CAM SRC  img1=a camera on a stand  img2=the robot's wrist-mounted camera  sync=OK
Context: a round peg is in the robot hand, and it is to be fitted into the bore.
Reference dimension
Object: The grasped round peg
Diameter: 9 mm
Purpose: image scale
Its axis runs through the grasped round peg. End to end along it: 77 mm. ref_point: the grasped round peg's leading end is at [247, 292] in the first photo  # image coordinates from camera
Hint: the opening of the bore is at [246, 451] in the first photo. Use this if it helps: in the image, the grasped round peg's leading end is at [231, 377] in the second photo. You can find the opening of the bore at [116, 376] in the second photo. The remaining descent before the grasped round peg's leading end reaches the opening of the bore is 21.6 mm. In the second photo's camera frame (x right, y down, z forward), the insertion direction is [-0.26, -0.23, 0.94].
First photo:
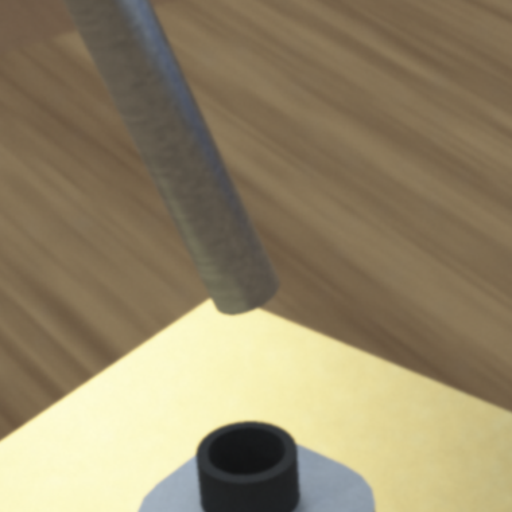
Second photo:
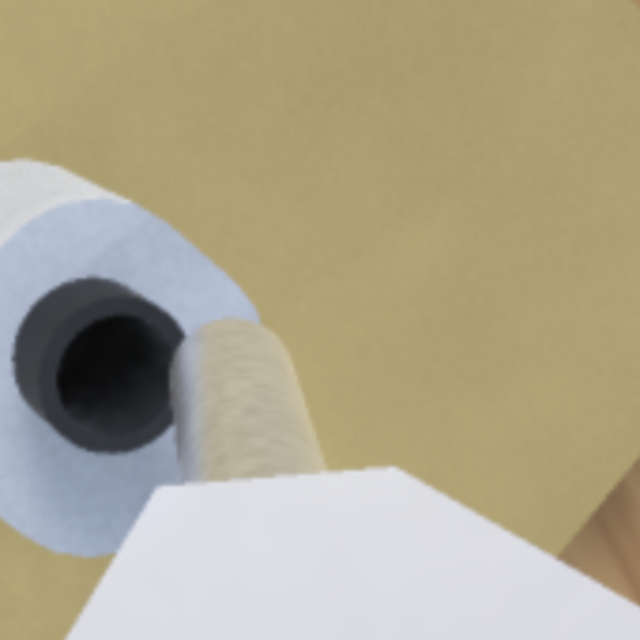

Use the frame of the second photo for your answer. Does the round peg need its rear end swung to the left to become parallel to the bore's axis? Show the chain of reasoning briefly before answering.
Tip at [231, 377]
20 mm back along its center line: [249, 460]
If it were straight, that would be at [345, 451]
The difference has a component of 90.7 px to the left
At about 14.6 px/mm, that's 90.7 / 14.6 = 6.2 mm
Its rear end leans asin(6.2 / 20) = 18° that way, so its tip points to the right
So: no

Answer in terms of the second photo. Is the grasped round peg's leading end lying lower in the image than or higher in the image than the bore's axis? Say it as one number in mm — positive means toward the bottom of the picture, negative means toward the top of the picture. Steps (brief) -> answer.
Tip at [231, 377], bore at [116, 376]
Gap along the axis ≈ 21.6 mm
Pushed straight in, it lands at [135, 316]
Its miss has a component of 58.6 px toward the top of the picture
Scale that way ≈ 11.75 px/mm
Offset = 58.6 / 11.75 = 5.0 mm
So: -5.0
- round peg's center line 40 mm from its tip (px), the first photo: [117, 22]
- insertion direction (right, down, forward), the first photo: [0.05, 0.78, 0.63]
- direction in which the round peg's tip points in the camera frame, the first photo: [0.35, 0.71, 0.61]
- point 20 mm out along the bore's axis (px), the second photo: [201, 439]
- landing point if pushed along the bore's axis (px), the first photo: [257, 427]

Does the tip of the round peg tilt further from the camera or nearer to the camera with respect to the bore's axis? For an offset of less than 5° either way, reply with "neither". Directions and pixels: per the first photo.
neither

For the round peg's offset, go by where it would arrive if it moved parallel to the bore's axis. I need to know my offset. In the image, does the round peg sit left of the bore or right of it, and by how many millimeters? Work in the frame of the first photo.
Right of it, 1.7 mm

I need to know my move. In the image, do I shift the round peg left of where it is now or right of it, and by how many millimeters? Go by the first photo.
Left of it, 1.7 mm
